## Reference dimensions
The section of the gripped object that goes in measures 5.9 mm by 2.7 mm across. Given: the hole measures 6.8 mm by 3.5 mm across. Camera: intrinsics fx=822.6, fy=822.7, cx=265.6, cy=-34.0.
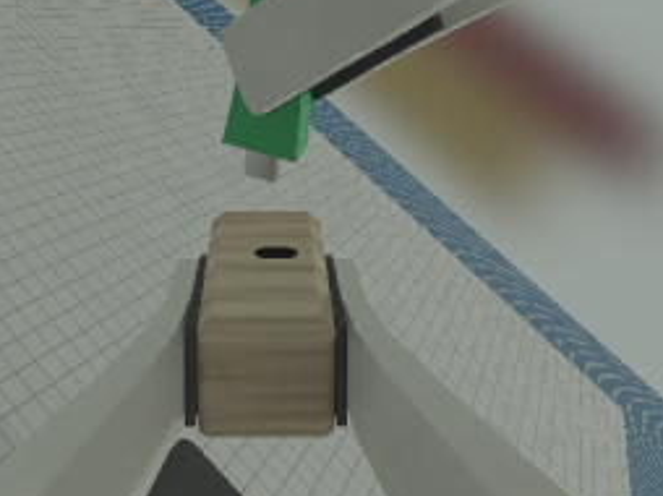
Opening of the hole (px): (276, 252)
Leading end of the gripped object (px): (260, 175)
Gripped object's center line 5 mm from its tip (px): (264, 146)
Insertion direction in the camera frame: [0.00, 0.99, 0.16]
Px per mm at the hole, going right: 6.4
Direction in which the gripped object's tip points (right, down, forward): [-0.13, 0.96, 0.24]
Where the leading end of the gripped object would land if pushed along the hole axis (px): (260, 236)
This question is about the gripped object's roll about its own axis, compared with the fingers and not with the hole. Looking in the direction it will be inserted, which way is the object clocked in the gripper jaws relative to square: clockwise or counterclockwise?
Counterclockwise
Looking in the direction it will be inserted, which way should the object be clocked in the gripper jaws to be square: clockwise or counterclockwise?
Clockwise
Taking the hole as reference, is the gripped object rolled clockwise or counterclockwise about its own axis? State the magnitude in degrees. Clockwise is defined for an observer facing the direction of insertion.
Can't tell exactly from this view: somewhere between 30° clockwise and 3° counterclockwise. A closer look or another angle would help.
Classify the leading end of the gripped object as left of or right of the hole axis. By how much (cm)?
0.24 cm left
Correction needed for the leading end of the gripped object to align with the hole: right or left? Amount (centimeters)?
0.24 cm right
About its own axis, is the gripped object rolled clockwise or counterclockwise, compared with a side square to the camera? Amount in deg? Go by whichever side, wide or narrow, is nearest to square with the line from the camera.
Hard to tell from this view: somewhere between 35° clockwise and 2° clockwise. A closer look or another angle would help.
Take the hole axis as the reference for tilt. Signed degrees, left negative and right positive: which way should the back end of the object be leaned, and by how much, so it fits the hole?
-8°
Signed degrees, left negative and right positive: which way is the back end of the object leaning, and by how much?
+8°
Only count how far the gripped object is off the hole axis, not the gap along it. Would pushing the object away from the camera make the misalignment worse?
Yes
